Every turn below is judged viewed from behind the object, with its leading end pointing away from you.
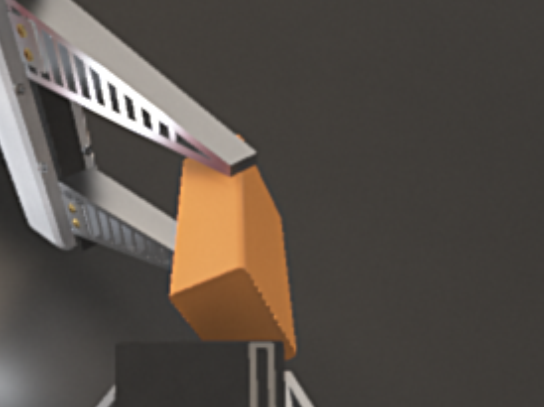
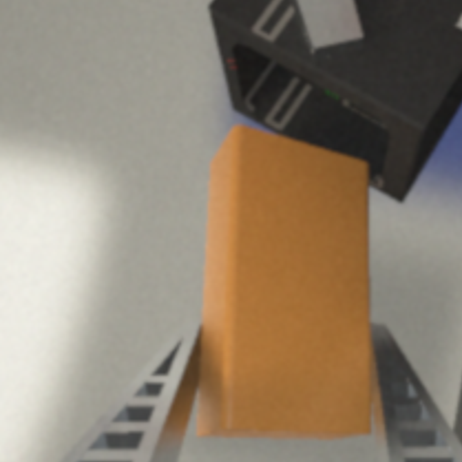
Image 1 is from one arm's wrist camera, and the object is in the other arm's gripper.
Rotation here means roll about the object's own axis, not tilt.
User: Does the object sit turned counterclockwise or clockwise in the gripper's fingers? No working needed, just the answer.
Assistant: Clockwise
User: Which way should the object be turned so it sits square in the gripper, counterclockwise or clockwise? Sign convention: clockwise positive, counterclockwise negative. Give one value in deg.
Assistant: -26
